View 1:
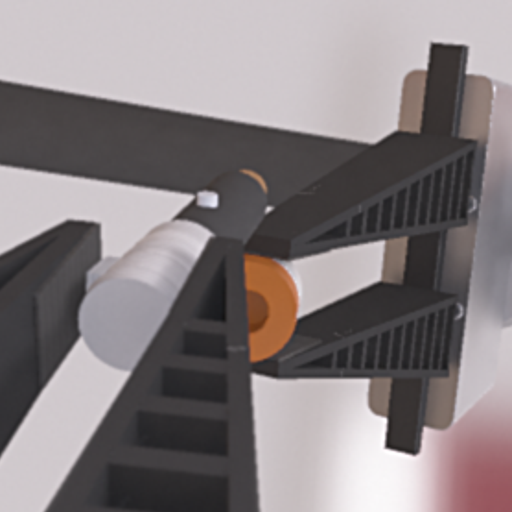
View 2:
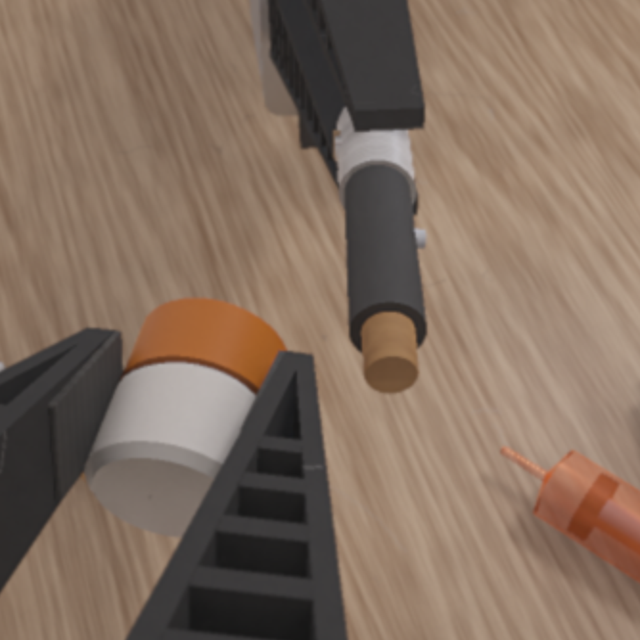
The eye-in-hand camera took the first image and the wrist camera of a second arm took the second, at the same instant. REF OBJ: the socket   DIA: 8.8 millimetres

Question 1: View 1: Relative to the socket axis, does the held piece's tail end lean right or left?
Left

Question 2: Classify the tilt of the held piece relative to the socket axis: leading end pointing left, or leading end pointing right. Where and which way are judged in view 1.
Right

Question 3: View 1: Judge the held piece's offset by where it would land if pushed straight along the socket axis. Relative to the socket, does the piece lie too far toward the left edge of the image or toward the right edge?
It lies too far toward the right edge.

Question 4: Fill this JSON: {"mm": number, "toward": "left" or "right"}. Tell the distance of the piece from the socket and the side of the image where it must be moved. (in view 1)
{"mm": 0.8, "toward": "left"}

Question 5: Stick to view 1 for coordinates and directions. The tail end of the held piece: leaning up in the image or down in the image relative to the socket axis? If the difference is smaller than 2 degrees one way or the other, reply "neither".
Down

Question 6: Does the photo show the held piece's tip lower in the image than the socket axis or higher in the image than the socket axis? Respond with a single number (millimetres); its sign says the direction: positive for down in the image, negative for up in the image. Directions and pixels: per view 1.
-24.1
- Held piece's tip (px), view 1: (246, 189)
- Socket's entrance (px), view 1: (245, 312)
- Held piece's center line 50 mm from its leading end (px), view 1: (170, 277)
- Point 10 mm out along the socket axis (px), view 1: (239, 324)
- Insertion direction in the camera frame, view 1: [-0.07, -0.13, 0.99]
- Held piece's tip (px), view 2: (391, 375)
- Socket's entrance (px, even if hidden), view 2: (215, 350)
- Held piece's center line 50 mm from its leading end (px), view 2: (375, 174)
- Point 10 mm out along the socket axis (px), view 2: (232, 297)
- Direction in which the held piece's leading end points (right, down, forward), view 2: [0.10, 0.69, -0.72]
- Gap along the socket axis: 0.8 mm
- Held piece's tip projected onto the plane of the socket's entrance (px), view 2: (390, 380)
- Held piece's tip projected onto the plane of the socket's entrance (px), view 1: (247, 189)
